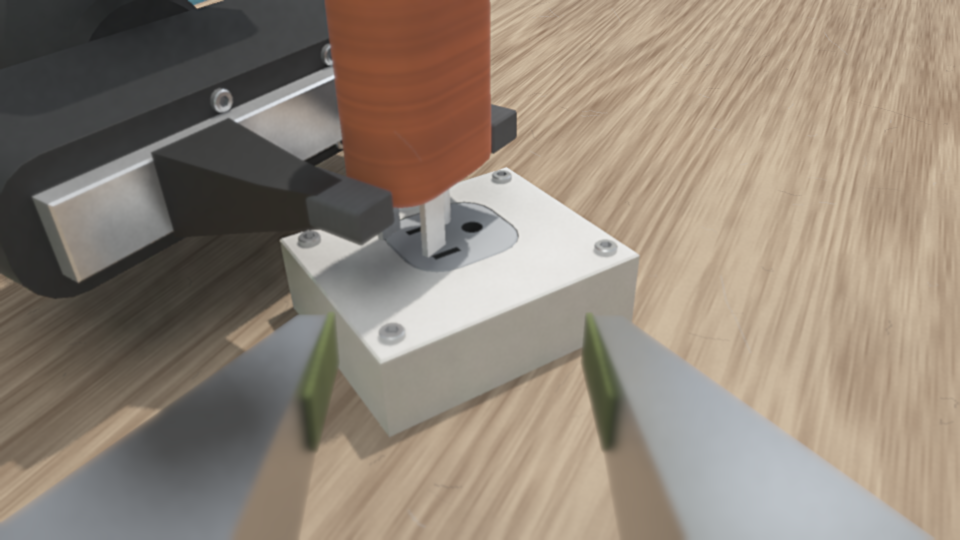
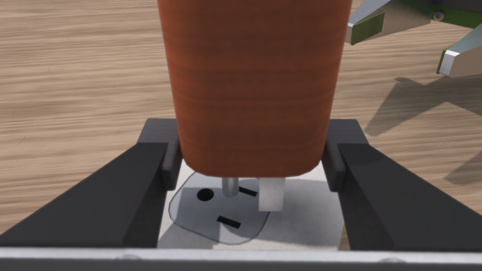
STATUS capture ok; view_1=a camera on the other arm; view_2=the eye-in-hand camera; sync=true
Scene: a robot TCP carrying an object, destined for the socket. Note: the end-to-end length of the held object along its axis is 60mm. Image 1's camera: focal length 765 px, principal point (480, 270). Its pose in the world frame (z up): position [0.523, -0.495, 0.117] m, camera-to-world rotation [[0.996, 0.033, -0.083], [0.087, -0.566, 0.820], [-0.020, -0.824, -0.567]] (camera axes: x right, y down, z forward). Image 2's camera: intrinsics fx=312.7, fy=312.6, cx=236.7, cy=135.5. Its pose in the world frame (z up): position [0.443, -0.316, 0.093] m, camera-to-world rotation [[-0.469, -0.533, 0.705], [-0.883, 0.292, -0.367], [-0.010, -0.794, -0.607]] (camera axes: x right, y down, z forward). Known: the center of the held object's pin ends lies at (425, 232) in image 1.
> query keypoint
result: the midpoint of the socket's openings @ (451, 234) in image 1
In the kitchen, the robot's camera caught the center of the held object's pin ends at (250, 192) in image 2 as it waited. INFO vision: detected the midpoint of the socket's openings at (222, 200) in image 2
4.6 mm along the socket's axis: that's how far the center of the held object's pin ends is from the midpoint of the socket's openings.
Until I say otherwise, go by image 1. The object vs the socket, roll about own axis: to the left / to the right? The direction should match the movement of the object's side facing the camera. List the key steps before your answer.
Across its lower end, its midline runs from (401, 224) to (450, 241)
Matched to the socket, that would run from (410, 219) to (441, 246)
So it's rolled about 23° to the right
Answer: right
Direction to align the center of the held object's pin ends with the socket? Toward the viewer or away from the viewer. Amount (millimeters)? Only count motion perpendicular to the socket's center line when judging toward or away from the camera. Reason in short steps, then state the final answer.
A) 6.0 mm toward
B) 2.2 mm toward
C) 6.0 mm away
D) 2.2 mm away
Image 1: lower end at (425, 232), socket at (451, 234)
Image 2: lower end at (250, 192), socket at (222, 200)
Let g be the gap along the axis, d the offset away from image 1's camera, and s the offset to the right in image 1
s ≈ -6.0 mm
In image 1 it looks 0.7 mm out along the axis: 0.85 g + 0.53 d + 0.01 s = 0.7
In image 2 it looks 8.3 mm across the axis (right is positive): -0.84 d - 0.54 s = 8.3
Solving: g = 4.7 mm, d = -6.0 mm
Answer: C
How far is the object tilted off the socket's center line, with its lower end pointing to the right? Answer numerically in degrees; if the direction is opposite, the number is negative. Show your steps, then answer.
Lower end at (425, 232)
50 mm back along its center line: (411, 10)
If it were straight, that would be at (409, 10)
The difference has a component of 1.9 px to the right
At about 5.23 px/mm, that's 1.9 / 5.23 = 0.4 mm
Its top leans asin(0.4 / 50) = 0° that way
Answer: 0
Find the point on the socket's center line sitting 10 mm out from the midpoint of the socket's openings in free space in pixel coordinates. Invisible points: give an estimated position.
(449, 197)
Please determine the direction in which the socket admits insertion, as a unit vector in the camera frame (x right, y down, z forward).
[0.02, 0.82, 0.57]
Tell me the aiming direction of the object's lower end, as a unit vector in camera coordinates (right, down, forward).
[0.01, 0.83, 0.56]
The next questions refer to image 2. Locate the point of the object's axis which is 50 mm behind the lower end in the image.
(253, 14)
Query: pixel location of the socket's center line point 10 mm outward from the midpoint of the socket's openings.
(221, 176)
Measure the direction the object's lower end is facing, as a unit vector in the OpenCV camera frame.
[0.02, 0.80, 0.60]
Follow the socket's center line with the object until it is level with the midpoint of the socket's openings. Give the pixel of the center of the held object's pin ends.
(250, 203)
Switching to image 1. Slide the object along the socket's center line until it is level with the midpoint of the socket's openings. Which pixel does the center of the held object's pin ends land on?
(426, 249)
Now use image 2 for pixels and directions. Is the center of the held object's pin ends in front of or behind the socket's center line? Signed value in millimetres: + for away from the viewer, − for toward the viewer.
-1.2
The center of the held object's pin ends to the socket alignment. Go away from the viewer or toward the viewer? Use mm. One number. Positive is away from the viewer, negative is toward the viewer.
1.2
